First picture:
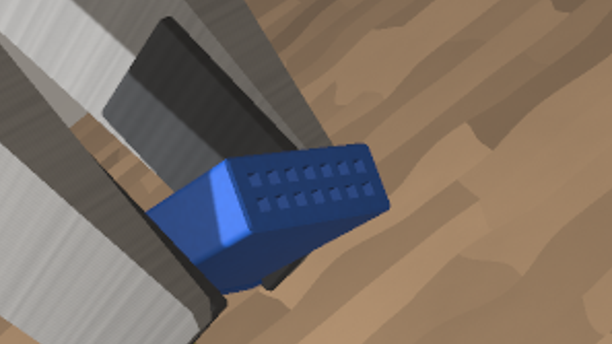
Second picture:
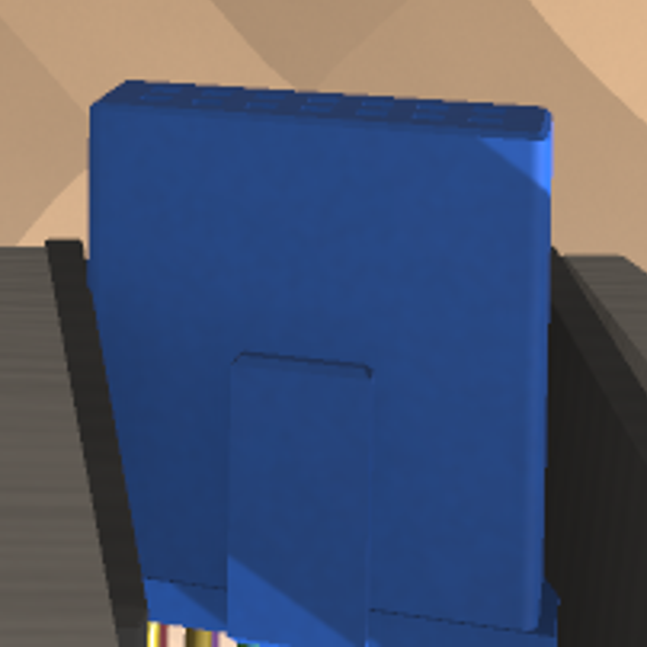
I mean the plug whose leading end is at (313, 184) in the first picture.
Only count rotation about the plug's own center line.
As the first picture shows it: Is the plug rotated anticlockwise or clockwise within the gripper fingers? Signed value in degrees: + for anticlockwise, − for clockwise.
-19
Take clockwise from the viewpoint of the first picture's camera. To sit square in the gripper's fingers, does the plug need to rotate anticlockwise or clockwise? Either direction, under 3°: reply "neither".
Anticlockwise
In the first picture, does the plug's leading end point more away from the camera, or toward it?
Toward
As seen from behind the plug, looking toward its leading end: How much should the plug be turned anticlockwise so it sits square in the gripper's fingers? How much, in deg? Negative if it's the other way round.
-19
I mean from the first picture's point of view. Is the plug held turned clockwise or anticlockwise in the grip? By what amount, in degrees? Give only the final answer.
Clockwise, 19°
